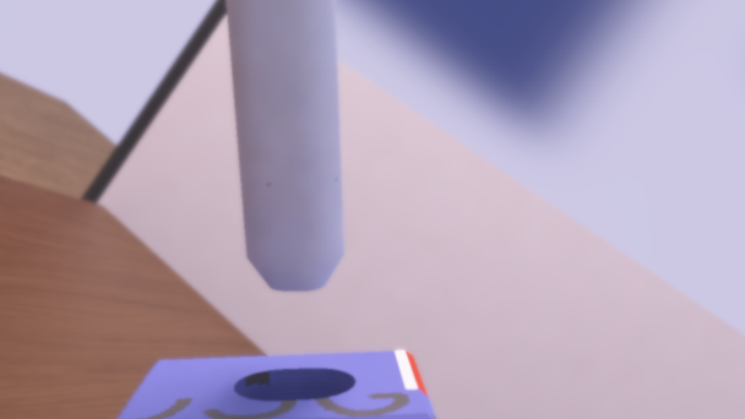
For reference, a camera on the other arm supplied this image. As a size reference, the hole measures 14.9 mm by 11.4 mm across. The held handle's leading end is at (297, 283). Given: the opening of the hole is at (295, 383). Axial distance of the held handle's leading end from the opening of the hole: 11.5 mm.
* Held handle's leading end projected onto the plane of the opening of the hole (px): (300, 370)
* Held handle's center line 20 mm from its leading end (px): (288, 126)
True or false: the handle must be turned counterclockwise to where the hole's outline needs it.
True
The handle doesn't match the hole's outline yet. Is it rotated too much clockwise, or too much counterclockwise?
It's rotated too much clockwise.
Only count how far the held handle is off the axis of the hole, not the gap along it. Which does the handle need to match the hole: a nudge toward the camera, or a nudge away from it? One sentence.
It needs a nudge toward the camera.
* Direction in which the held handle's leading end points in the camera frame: [0.02, 0.95, 0.32]
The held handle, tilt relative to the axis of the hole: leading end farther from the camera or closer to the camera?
Farther
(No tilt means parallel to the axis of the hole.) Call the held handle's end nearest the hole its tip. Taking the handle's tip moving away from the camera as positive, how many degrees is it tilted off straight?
9°
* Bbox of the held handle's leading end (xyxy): [268, 276, 326, 291]
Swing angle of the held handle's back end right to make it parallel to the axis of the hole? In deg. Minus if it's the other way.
1
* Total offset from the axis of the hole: 4.9 mm
